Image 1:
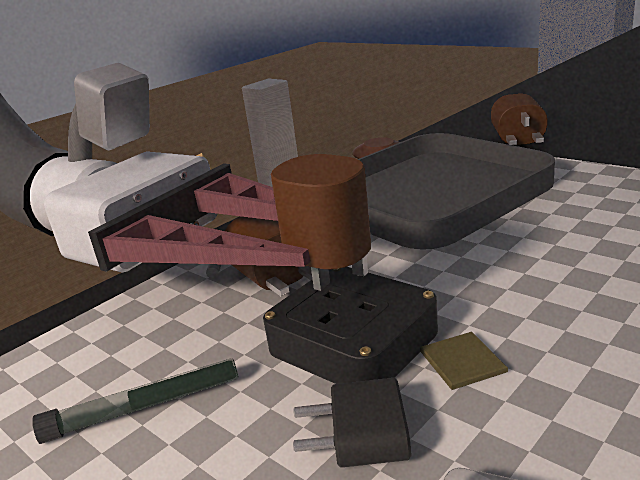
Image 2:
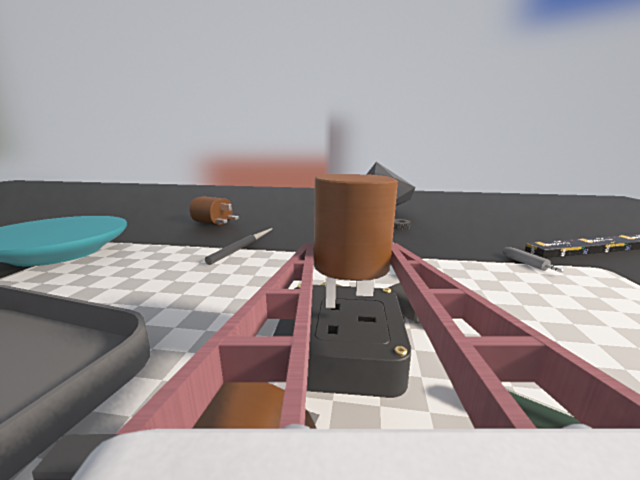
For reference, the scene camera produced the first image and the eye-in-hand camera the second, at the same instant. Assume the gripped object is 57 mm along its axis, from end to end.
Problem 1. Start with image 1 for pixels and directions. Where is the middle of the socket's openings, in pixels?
(337, 309)
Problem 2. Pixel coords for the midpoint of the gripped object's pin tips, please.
(330, 278)
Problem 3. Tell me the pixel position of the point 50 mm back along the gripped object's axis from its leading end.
(318, 182)
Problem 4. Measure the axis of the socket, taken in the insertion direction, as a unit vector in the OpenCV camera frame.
[0.12, 0.89, 0.44]
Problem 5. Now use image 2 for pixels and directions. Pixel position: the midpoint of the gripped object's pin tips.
(348, 294)
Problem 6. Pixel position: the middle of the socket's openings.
(352, 318)
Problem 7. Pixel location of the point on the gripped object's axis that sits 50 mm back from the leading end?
(353, 192)
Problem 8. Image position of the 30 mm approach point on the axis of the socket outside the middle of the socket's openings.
(354, 264)
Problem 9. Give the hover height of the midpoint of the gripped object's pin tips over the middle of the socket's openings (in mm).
15.2 mm
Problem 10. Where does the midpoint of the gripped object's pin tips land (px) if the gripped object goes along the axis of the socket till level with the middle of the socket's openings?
(348, 321)
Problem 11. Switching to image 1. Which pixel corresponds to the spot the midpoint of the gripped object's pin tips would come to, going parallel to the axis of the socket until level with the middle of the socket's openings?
(334, 305)
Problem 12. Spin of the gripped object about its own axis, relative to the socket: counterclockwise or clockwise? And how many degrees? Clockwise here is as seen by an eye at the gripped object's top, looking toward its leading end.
counterclockwise, 6 degrees
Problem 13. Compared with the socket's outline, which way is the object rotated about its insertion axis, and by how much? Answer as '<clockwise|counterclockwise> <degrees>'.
counterclockwise 6
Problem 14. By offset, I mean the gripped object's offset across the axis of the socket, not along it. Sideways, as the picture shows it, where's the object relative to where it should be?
Too far left
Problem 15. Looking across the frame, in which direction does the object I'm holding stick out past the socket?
To the left.
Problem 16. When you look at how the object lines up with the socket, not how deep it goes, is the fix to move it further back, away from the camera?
No
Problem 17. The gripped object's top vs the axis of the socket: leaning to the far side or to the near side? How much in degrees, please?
near side, 1 degree
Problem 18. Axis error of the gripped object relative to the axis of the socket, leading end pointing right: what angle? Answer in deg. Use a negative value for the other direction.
0
